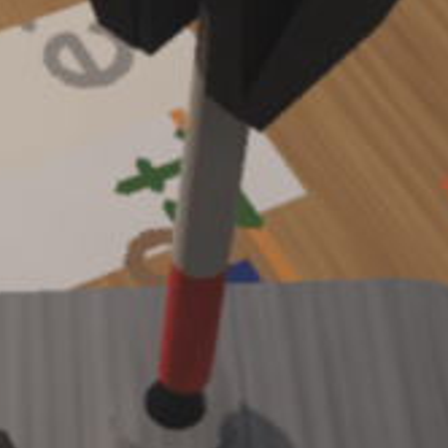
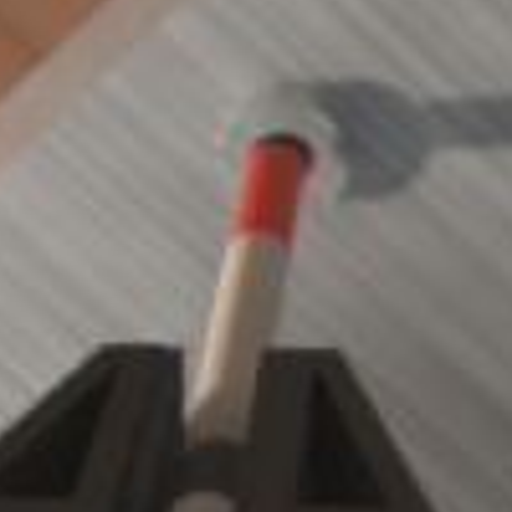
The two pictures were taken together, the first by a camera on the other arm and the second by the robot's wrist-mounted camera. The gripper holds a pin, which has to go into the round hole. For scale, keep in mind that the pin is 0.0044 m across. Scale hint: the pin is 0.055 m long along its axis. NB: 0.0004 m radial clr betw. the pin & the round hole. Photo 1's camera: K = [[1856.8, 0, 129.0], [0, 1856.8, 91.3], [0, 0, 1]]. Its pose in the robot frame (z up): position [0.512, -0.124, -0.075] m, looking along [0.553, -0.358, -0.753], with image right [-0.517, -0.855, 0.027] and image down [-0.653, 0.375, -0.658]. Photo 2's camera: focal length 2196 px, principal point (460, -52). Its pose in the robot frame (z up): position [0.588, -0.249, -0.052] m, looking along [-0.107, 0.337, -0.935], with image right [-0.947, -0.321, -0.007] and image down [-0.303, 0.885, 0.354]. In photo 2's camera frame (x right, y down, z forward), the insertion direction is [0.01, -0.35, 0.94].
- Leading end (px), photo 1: (184, 370)
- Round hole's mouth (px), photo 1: (175, 402)
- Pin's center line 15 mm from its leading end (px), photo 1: (200, 257)
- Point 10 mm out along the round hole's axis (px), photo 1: (181, 334)
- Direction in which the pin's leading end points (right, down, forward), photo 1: [-0.05, 0.67, 0.74]
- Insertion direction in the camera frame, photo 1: [-0.03, 0.66, 0.75]
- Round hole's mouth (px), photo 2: (282, 162)
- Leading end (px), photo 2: (275, 168)
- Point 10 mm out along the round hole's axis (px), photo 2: (271, 222)
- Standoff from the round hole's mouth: 3.3 mm
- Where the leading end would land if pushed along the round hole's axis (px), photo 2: (279, 149)
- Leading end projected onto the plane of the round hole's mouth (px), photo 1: (182, 392)
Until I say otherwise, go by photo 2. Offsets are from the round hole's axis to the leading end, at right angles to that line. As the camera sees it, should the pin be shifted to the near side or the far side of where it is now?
the far side
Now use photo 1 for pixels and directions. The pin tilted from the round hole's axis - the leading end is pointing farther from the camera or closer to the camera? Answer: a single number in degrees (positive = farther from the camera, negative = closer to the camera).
-1
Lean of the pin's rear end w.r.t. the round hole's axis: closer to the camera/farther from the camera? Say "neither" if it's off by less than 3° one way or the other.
neither
